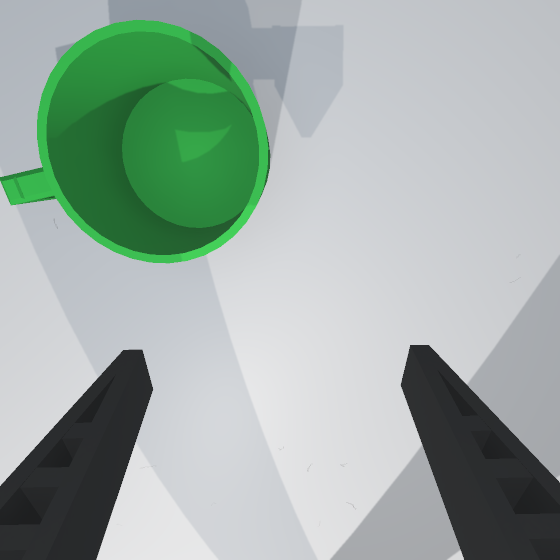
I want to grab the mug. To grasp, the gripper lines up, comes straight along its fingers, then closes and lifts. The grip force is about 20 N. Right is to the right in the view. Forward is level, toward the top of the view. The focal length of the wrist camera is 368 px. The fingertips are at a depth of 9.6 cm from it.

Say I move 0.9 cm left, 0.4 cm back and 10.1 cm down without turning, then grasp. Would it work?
No

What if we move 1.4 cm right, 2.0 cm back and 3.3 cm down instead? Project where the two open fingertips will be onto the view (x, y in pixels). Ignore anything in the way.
[223, 370] and [407, 367]

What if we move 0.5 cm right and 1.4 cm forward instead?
[161, 319] and [429, 315]

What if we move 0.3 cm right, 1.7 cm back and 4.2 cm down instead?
[196, 352] and [370, 349]

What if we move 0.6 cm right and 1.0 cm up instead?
[157, 392] and [442, 387]

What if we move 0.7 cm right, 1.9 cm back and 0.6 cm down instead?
[184, 415] and [413, 410]

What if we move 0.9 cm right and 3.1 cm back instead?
[191, 465] and [426, 460]
